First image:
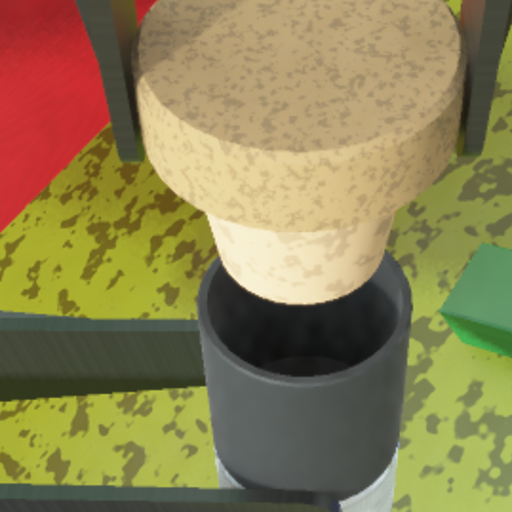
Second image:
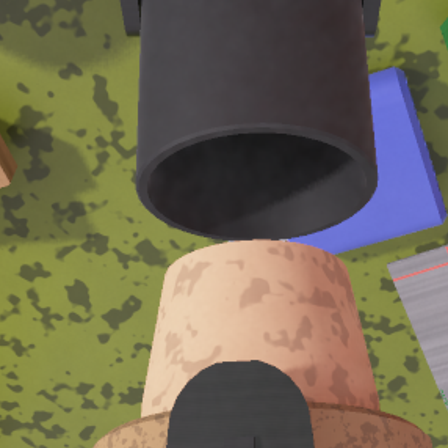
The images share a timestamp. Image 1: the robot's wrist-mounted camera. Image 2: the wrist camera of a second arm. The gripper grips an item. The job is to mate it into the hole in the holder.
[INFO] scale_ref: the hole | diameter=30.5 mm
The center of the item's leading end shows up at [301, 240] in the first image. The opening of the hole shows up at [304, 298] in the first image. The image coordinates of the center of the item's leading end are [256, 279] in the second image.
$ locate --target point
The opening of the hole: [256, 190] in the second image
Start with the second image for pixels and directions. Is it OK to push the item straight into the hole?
Yes. It's lined up and straight, so push it straight in.
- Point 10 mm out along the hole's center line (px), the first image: [304, 254]
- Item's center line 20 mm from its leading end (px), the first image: [300, 136]
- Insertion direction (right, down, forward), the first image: [0.01, 0.58, 0.81]
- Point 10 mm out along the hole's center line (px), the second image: [258, 256]
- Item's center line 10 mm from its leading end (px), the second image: [258, 351]
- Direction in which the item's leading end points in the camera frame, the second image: [-0.02, -0.89, 0.45]
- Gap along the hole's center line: 1.35 cm
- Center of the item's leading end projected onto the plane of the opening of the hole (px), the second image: [253, 190]
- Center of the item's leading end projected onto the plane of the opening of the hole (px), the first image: [302, 300]

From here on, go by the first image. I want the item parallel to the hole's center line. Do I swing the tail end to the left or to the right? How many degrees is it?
0 deg
